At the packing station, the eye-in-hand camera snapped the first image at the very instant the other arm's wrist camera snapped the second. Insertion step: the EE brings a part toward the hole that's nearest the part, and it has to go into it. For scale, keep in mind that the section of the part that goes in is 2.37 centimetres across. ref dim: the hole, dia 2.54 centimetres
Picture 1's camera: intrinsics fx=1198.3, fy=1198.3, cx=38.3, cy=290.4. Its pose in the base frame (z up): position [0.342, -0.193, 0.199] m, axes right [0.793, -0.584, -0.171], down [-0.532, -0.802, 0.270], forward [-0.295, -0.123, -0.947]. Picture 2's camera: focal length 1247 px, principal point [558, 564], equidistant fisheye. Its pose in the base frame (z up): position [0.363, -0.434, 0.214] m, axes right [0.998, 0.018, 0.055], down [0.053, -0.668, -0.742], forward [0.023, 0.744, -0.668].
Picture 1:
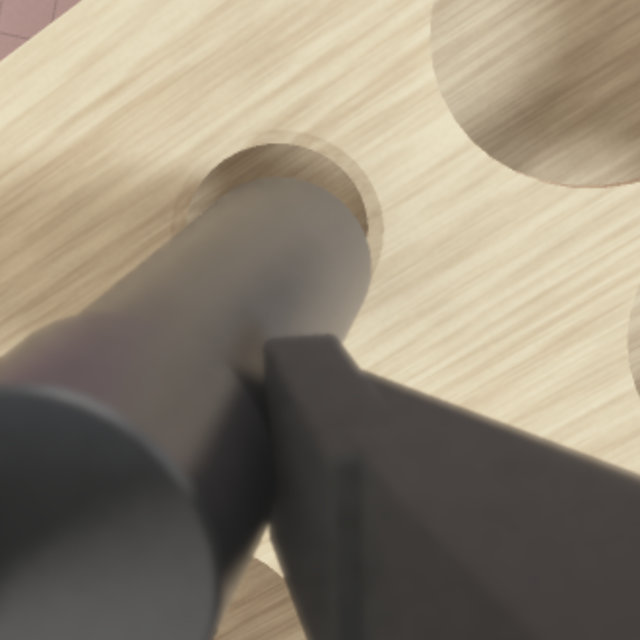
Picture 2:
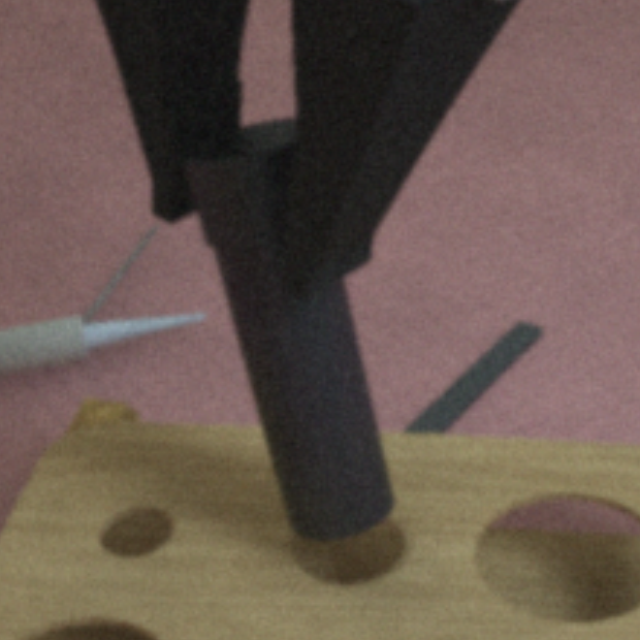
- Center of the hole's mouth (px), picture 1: [275, 234]
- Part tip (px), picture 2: [341, 509]
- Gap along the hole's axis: 10.7 mm
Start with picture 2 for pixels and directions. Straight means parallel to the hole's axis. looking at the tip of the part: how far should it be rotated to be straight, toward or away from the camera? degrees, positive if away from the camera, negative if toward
+8.7°
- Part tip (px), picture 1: [279, 264]
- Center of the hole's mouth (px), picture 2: [348, 542]
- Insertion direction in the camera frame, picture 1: [0.17, -0.27, 0.95]
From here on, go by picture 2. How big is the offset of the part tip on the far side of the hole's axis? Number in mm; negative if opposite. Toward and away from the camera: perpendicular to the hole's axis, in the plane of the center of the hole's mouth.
-1.5
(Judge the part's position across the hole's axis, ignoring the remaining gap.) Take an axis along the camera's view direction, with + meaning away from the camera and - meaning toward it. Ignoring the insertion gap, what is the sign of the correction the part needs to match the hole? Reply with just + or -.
+
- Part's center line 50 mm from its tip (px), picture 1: [173, 396]
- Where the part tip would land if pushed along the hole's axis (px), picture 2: [344, 546]
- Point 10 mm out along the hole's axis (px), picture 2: [345, 507]
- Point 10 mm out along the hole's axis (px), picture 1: [276, 251]
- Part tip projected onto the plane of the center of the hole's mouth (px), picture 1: [278, 245]
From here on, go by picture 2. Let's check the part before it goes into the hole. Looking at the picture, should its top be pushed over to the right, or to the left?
Right
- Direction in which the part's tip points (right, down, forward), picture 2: [0.13, 0.81, 0.57]
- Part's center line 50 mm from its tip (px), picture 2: [288, 298]
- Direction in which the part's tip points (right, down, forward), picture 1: [0.38, -0.27, 0.88]
